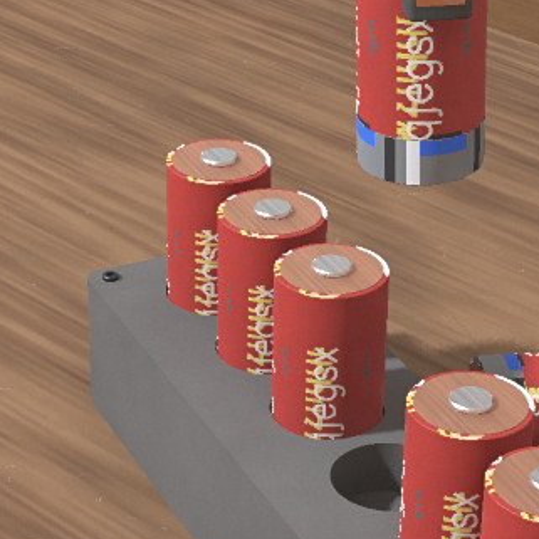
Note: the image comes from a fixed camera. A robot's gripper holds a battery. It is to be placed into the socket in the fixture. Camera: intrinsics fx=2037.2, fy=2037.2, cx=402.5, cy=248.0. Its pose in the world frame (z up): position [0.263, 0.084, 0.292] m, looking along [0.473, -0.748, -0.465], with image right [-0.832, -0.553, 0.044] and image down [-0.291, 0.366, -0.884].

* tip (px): [420, 158]
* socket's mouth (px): [390, 476]
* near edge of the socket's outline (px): [388, 511]
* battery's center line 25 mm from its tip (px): [421, 45]
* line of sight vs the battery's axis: 64°
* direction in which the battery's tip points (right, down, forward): [0.00, 0.88, 0.47]
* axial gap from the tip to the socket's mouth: 76 mm
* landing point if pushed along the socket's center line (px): [404, 468]
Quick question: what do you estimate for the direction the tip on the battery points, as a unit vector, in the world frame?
[-0.03, -0.03, -1.00]
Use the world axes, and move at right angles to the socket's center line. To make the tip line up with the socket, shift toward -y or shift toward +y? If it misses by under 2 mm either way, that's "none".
+y
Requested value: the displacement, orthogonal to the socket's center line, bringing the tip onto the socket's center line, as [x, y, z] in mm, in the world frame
[0.6, 4.5, 0.0]
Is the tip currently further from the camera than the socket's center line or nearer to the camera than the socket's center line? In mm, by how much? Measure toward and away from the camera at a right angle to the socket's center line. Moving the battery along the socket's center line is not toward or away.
further, 4 mm
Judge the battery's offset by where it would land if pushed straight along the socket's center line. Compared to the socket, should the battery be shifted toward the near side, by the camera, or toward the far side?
Toward the near side, 4 mm.
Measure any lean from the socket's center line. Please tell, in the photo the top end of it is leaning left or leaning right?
left
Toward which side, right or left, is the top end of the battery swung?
left
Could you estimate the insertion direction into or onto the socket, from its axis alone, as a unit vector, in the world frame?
[0.00, 0.00, -1.00]
